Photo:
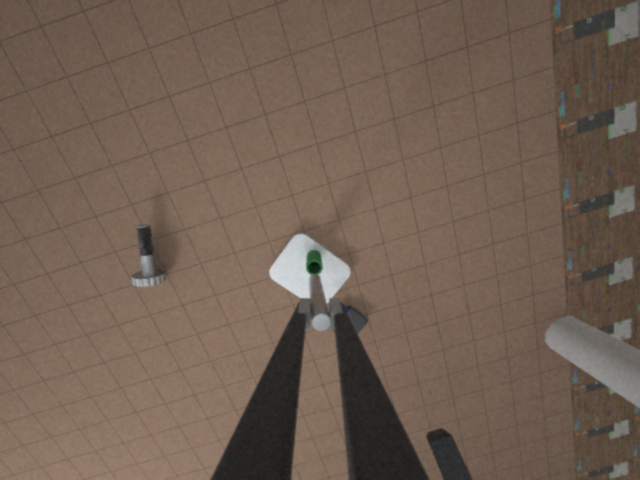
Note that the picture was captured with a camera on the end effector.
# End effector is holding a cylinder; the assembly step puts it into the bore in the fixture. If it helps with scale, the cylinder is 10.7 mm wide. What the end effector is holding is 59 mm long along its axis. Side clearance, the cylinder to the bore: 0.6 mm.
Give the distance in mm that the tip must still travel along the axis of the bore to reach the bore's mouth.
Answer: Can't tell exactly from this far: probably 16 to 38 mm. A closer look would settle it.

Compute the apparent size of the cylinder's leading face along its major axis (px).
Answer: 13 px

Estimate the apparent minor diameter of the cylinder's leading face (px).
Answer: 12 px

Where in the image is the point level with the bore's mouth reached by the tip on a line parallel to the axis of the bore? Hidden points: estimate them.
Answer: x=314, y=270

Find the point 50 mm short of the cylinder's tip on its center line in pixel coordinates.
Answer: x=320, y=313

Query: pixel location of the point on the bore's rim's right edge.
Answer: x=320, y=267

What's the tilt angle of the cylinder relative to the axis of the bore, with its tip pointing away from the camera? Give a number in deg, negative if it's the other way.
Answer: -0.7

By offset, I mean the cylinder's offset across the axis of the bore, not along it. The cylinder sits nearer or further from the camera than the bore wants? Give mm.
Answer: Further, 2.9 mm.

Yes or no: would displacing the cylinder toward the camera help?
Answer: Yes

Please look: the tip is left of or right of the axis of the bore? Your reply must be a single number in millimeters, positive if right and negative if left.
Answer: -0.1

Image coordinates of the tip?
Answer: x=314, y=279

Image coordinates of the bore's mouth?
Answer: x=314, y=267

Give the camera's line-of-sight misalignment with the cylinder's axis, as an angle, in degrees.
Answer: 24.1 degrees

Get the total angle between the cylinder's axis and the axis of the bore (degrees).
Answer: 2.9 degrees
